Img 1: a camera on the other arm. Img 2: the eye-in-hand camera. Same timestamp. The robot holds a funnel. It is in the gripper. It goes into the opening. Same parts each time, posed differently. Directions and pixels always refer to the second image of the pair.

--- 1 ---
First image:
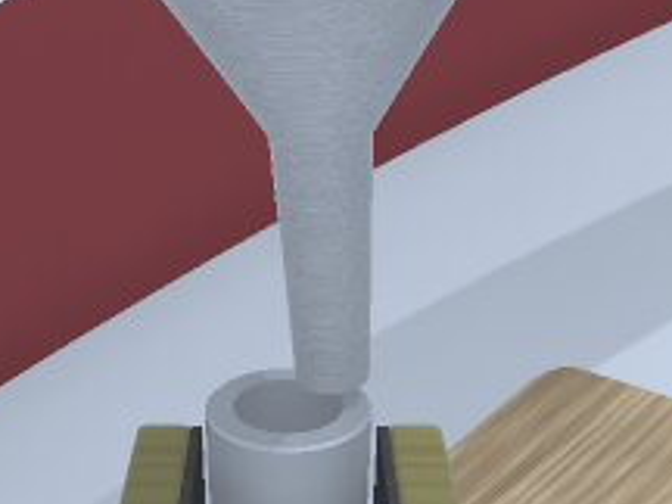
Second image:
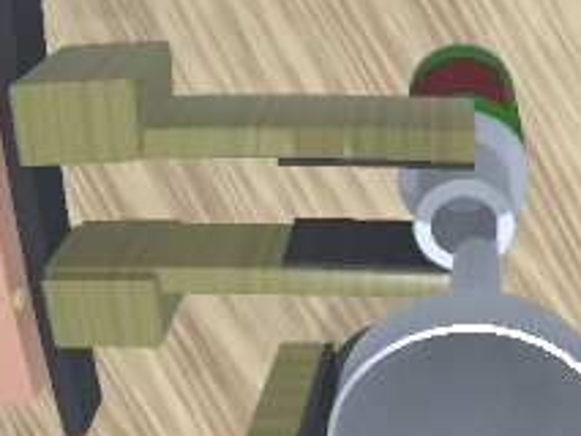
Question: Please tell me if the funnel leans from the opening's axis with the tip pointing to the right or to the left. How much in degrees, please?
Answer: 1.8° right
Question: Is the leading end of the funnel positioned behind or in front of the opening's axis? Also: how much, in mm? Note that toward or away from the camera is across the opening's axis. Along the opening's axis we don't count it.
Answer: 5.4 mm behind
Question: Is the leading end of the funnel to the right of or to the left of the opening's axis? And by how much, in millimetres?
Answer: 2.1 mm right

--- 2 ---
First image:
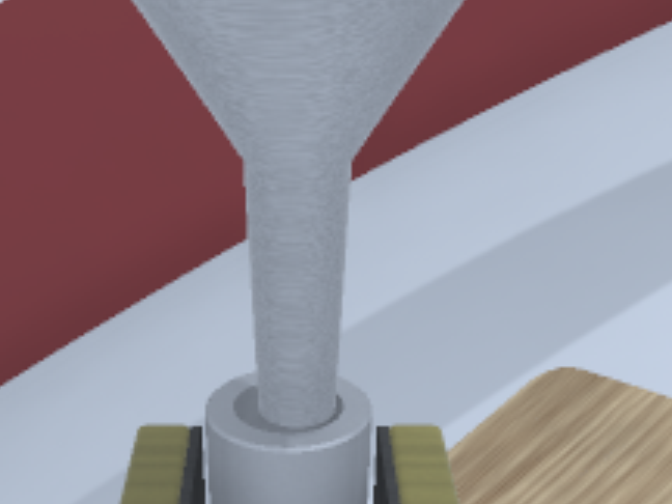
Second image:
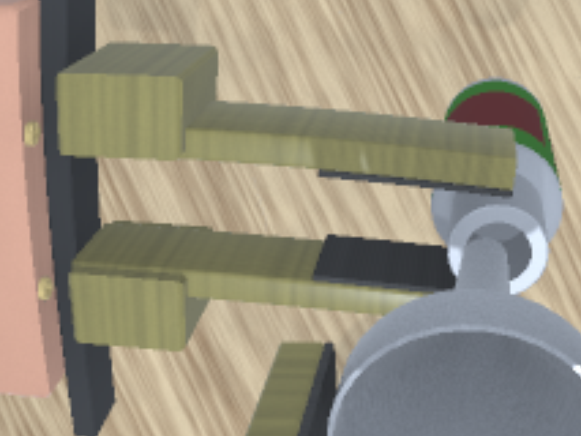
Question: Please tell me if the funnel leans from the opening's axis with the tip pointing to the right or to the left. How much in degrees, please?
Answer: 1.5° right
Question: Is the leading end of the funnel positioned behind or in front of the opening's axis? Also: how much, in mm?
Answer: 0.6 mm behind
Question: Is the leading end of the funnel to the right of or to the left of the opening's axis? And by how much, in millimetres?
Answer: 2.6 mm left

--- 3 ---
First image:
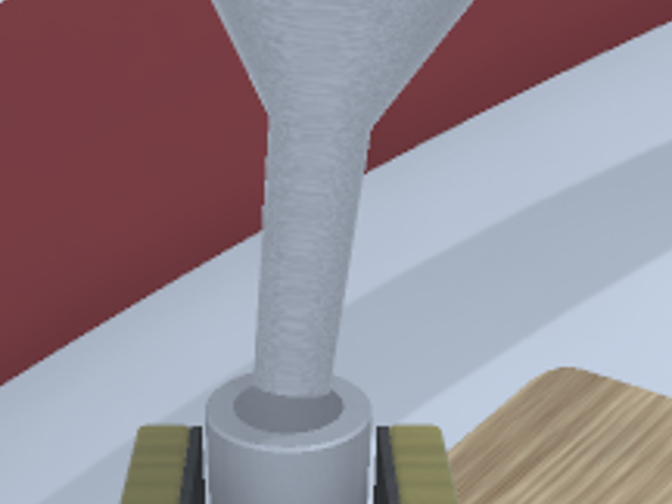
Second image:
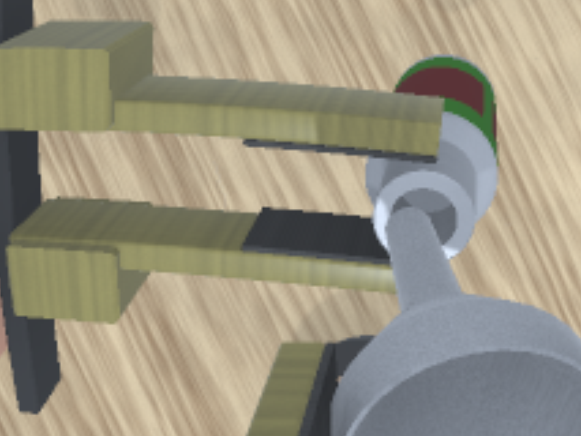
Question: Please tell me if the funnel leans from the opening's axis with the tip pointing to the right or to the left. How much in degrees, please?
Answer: 14.2° left
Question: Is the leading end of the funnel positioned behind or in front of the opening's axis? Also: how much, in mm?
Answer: 0.6 mm behind
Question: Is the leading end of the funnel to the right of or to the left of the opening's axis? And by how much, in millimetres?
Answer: 2.6 mm left

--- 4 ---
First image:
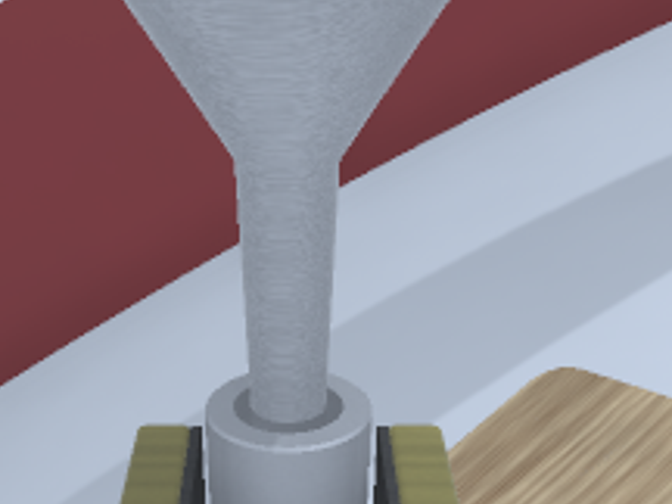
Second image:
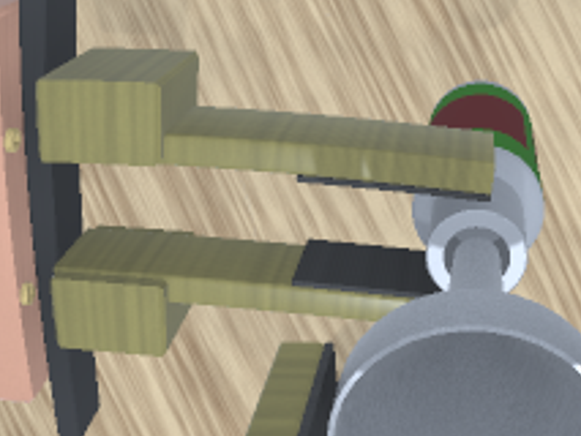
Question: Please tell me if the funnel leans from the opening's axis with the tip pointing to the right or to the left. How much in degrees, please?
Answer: 0.0°
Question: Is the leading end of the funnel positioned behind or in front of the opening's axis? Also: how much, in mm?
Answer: 0.0 mm
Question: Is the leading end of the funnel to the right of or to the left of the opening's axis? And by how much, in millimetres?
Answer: 0.0 mm

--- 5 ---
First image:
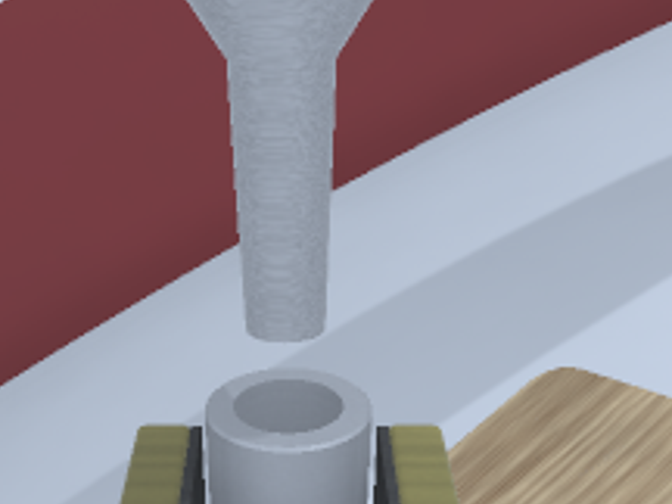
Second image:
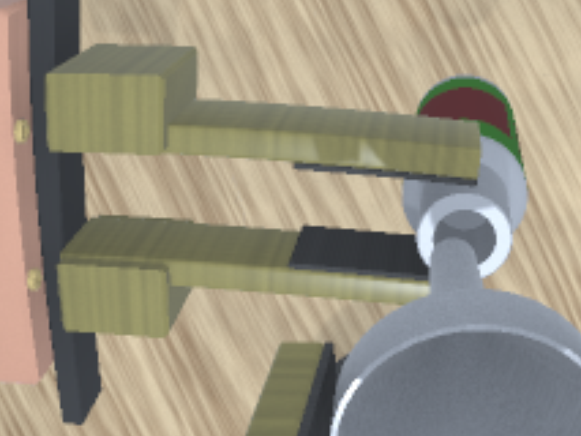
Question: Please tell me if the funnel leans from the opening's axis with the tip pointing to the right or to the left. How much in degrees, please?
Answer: 3.3° left
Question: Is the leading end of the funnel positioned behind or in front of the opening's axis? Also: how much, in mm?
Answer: 0.5 mm in front
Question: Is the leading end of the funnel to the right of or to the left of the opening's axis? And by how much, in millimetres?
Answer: 2.3 mm left

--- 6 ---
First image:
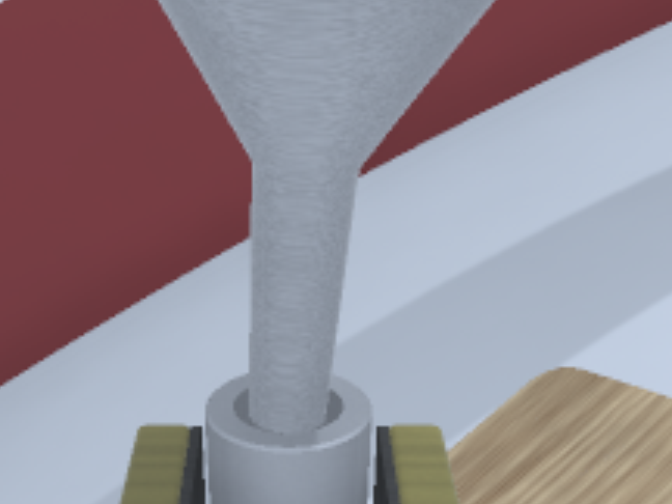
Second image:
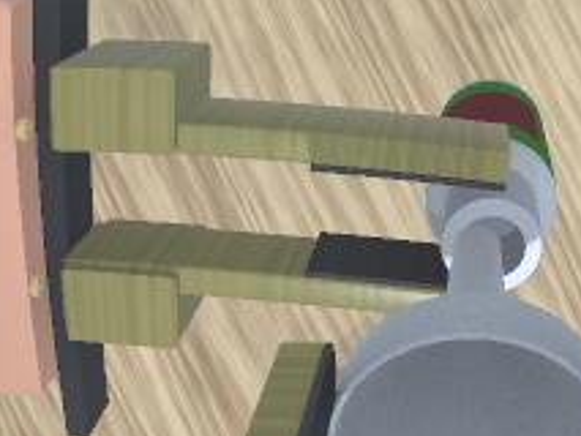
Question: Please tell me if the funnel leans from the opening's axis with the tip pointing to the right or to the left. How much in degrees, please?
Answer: 0.1° right
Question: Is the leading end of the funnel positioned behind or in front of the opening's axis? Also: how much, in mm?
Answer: 0.5 mm in front
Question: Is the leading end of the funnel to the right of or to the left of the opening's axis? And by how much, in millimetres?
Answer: 2.9 mm left
